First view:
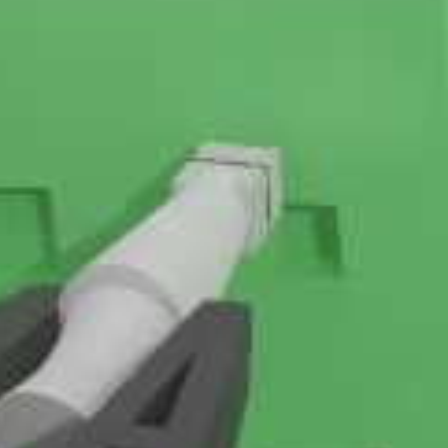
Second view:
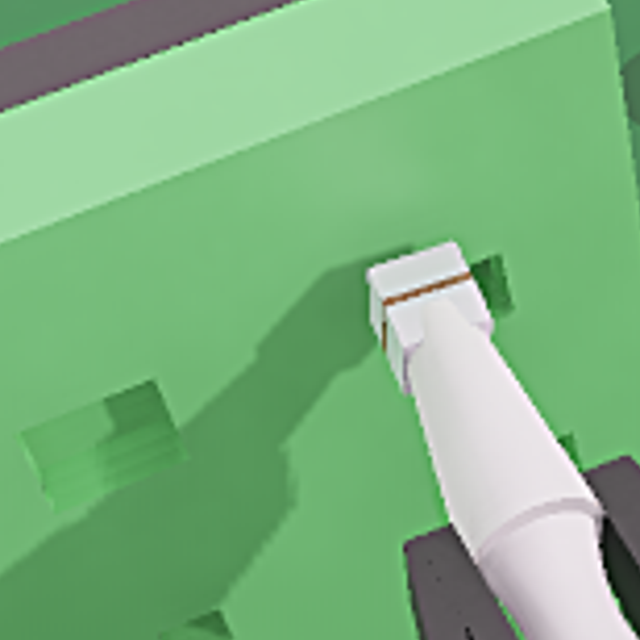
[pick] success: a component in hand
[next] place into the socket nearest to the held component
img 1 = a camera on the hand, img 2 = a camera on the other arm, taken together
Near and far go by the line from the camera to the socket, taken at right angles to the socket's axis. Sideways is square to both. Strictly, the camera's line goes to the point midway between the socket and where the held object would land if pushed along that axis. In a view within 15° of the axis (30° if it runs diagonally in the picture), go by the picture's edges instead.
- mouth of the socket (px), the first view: [299, 242]
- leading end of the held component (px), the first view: [245, 175]
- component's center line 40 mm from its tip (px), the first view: [44, 441]
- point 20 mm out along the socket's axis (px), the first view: [220, 337]
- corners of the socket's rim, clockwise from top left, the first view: [255, 204], [336, 204], [343, 279], [263, 279]
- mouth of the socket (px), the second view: [461, 302]
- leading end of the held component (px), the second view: [411, 278]
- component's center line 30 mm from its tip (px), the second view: [552, 583]
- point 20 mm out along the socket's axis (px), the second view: [550, 476]
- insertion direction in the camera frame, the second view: [-0.43, -0.75, 0.51]
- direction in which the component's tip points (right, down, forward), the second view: [-0.42, -0.82, 0.39]
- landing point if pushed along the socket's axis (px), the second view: [400, 258]
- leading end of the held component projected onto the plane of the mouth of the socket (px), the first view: [254, 166]

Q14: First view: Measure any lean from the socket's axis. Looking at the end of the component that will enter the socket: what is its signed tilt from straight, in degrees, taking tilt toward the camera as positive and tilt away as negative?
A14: 6°

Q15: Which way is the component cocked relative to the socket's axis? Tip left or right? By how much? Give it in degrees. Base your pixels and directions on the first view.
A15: left, 5 deg

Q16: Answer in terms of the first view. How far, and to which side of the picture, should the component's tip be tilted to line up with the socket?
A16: 5° to the right

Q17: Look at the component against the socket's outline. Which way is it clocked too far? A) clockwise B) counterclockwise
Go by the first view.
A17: A

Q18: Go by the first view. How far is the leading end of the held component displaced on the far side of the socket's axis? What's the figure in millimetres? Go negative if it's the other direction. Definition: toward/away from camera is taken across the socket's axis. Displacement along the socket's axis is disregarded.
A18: -3.5

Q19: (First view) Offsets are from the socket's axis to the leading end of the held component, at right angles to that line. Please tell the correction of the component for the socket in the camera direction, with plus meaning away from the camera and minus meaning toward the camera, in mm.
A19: +3.5 mm

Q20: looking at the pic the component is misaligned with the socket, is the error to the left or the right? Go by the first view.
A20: to the left

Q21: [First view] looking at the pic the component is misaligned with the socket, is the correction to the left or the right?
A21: to the right

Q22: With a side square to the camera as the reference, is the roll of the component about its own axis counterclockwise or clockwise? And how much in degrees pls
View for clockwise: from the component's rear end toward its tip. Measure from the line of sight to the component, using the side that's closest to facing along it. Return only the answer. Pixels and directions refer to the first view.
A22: counterclockwise, 33 deg
